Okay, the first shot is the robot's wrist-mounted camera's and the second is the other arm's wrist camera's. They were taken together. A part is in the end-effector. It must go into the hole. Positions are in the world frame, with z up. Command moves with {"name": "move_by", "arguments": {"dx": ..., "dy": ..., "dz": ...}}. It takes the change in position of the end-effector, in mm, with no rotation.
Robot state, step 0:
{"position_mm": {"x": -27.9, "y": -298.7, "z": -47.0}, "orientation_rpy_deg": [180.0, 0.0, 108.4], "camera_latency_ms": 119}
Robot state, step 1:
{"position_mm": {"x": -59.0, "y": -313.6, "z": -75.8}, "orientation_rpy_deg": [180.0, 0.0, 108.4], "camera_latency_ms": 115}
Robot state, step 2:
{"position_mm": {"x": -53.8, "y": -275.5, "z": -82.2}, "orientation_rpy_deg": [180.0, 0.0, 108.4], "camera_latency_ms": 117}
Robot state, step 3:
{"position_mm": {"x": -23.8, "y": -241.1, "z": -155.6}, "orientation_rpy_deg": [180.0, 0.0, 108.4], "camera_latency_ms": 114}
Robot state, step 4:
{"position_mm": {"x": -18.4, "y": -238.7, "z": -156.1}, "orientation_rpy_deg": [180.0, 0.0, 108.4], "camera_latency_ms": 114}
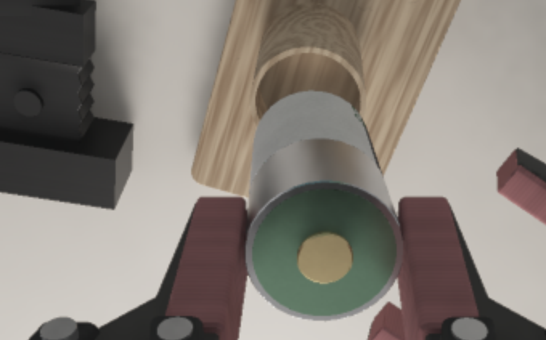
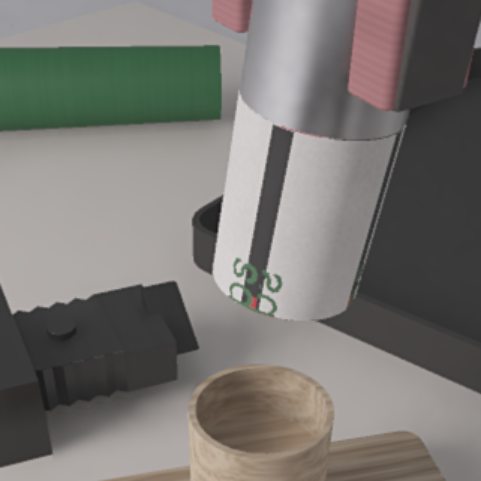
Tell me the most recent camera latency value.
114 ms
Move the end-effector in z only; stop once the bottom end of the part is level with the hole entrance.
{"name": "move_by", "arguments": {"dx": 0.0, "dy": 0.0, "dz": -29.3}}
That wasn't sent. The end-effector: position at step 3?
{"x": -23.8, "y": -241.1, "z": -155.6}
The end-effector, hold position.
{"name": "move_by", "arguments": {"dx": 0.0, "dy": 0.0, "dz": 0.0}}
